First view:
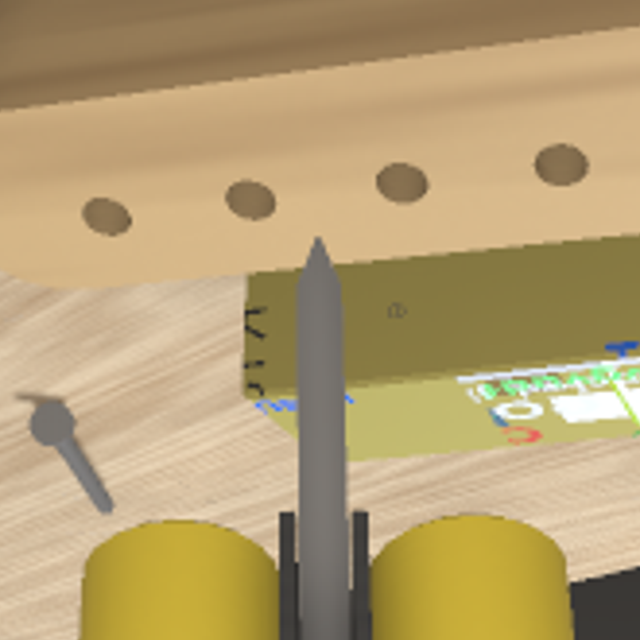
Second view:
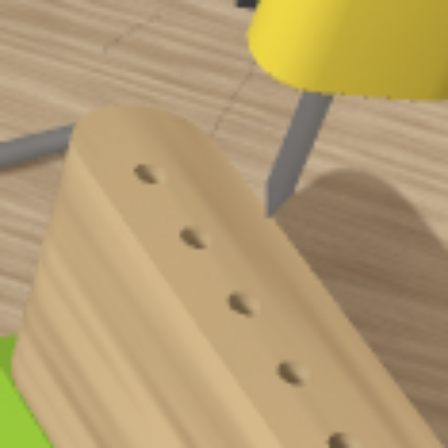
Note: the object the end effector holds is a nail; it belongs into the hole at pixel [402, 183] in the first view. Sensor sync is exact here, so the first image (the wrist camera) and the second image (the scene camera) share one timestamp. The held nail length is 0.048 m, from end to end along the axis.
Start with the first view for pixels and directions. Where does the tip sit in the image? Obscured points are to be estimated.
(318, 239)

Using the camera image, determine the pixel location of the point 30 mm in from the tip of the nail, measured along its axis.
(324, 584)

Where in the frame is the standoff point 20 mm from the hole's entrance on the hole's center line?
(367, 388)

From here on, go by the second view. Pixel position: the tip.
(267, 217)

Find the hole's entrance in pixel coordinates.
(244, 304)

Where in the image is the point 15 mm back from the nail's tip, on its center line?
(308, 119)

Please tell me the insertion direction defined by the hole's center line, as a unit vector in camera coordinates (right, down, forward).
[-0.25, 0.77, 0.58]

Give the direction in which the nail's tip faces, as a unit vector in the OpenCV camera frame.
[-0.28, 0.67, 0.69]

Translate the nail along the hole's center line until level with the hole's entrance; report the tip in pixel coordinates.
(249, 275)

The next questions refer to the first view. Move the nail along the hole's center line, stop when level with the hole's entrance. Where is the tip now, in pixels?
(333, 159)

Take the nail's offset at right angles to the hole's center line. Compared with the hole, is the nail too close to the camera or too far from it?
Too close

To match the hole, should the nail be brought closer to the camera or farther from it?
Farther

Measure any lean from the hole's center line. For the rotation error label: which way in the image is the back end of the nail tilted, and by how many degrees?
Right, 9°

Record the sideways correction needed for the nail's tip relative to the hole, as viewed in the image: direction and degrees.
Right, 9°

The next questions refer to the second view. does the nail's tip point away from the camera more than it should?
yes

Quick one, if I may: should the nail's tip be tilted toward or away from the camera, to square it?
Toward

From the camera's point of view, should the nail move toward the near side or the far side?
Toward the near side.

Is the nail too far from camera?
Yes
